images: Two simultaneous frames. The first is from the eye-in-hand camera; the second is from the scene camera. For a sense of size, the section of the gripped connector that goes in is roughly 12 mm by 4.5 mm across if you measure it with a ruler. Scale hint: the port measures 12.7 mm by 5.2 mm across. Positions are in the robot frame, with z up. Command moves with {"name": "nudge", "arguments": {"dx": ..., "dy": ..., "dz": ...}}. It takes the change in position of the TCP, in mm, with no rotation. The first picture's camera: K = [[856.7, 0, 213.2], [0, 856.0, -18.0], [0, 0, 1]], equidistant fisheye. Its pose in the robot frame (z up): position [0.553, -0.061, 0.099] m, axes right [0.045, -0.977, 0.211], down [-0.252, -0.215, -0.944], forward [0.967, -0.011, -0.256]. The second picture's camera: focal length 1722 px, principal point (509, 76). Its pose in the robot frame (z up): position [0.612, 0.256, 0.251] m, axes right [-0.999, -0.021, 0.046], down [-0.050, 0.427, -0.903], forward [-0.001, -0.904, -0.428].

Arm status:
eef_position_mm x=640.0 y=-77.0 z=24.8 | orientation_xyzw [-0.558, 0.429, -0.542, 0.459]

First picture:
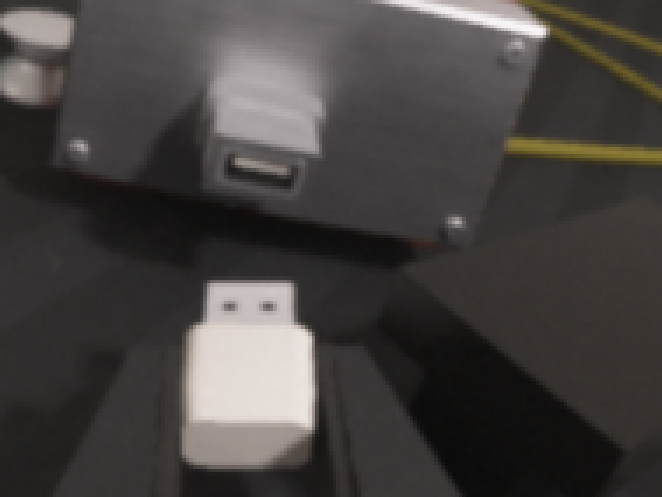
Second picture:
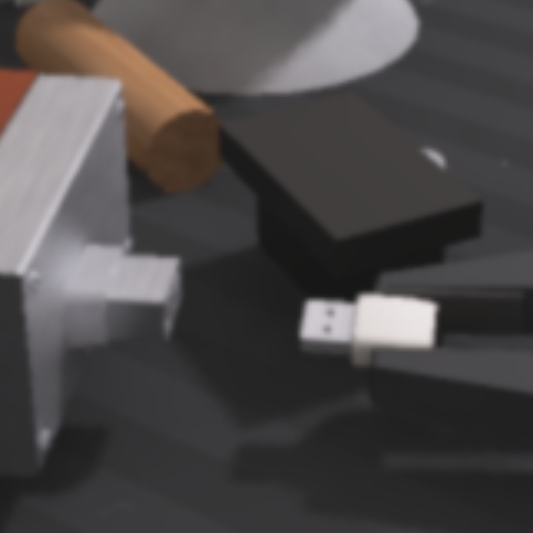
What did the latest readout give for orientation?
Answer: [-0.558, 0.429, -0.542, 0.459]
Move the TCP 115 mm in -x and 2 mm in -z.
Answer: {"name": "nudge", "arguments": {"dx": -115.0, "dy": 0.0, "dz": -2.0}}
